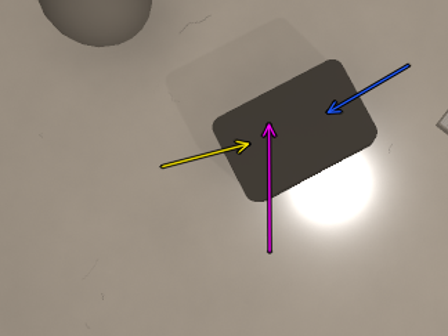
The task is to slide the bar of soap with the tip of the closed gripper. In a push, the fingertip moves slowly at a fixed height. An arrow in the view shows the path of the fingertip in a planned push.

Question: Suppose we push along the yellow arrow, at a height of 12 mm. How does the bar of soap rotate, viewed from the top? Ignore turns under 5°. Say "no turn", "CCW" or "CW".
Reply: no turn
